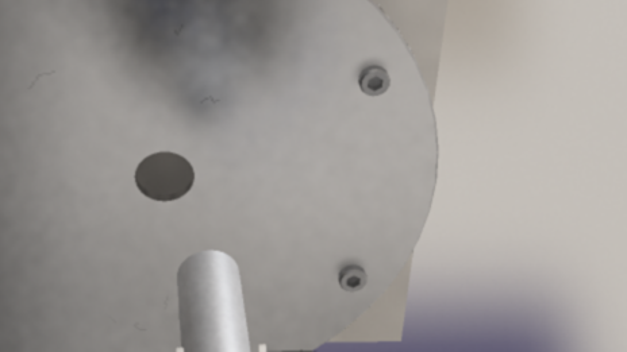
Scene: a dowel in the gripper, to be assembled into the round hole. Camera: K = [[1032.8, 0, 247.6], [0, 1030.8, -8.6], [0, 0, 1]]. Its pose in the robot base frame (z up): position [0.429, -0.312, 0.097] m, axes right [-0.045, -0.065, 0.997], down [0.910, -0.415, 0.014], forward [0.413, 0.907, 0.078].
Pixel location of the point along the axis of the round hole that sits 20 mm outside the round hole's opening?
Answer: (163, 253)
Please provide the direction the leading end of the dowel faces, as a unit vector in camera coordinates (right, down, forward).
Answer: [-0.10, -0.42, 0.90]
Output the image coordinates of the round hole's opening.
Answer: (164, 176)
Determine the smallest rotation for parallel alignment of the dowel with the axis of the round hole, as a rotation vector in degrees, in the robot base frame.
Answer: [2, 0, 0]
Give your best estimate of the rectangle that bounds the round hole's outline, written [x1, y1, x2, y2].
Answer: [134, 151, 194, 201]
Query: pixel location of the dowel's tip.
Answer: (208, 275)
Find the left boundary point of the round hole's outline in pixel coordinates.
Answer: (134, 177)
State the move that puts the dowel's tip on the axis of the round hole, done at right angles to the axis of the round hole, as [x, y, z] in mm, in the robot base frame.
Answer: [-0.6, 0.0, -6.6]
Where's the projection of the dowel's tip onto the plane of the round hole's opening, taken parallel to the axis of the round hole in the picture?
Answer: (203, 179)
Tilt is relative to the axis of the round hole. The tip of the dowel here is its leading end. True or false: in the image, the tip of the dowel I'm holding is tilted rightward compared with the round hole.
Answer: False
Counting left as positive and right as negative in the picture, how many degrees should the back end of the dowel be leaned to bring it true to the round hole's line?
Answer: 2.1°
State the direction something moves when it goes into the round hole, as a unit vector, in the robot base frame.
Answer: [0.00, 1.00, 0.00]
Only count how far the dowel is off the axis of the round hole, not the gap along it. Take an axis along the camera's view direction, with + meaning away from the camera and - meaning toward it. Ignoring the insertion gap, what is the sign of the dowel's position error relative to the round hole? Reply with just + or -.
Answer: +
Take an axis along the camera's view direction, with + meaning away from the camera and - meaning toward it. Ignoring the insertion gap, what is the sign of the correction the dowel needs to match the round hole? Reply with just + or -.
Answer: -
